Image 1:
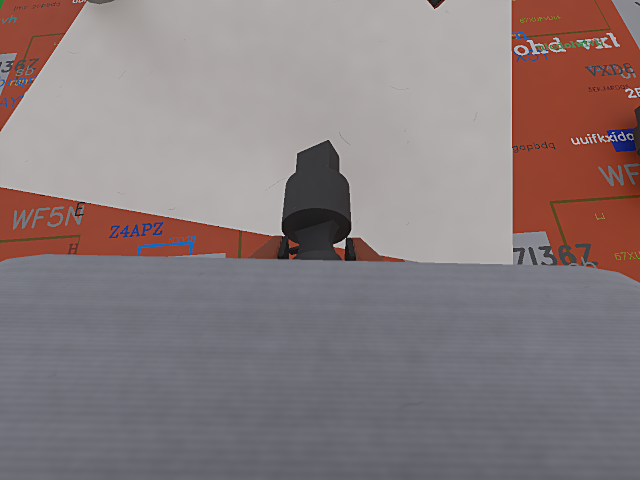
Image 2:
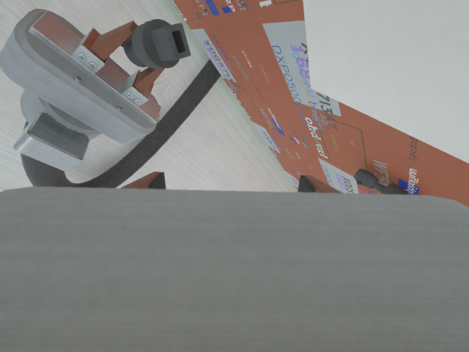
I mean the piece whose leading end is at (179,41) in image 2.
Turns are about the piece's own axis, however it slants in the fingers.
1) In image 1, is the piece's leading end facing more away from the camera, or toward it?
away
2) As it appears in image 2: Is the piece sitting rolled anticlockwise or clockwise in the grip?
clockwise
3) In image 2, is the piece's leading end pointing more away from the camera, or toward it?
toward
